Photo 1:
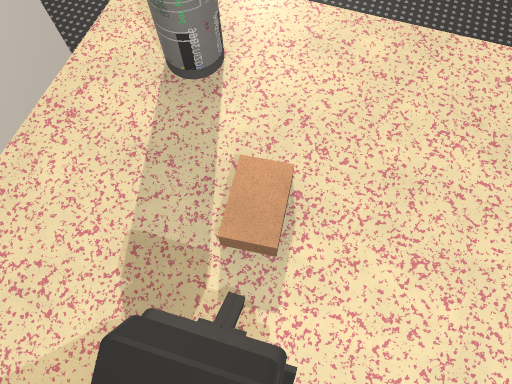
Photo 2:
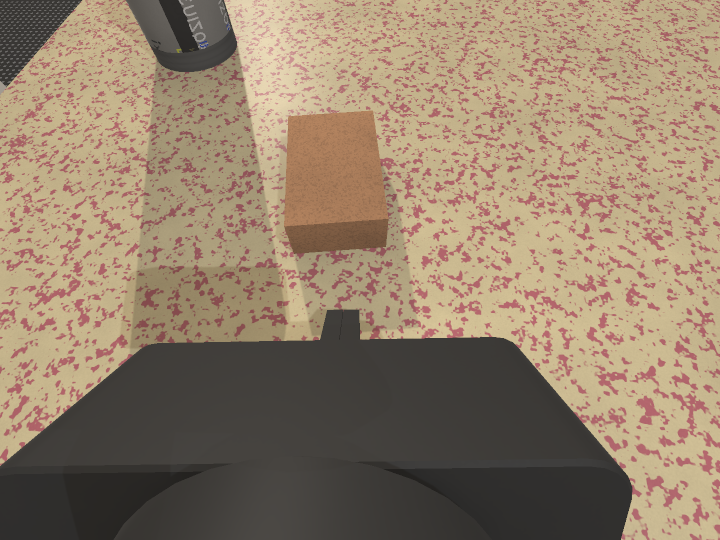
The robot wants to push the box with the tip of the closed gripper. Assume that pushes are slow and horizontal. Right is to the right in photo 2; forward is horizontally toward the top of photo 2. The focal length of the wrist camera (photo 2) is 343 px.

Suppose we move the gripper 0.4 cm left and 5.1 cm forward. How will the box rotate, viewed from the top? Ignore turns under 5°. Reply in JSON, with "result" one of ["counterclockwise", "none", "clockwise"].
{"result": "none"}

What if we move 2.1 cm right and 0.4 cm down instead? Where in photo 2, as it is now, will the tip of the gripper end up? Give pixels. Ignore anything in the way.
[388, 321]
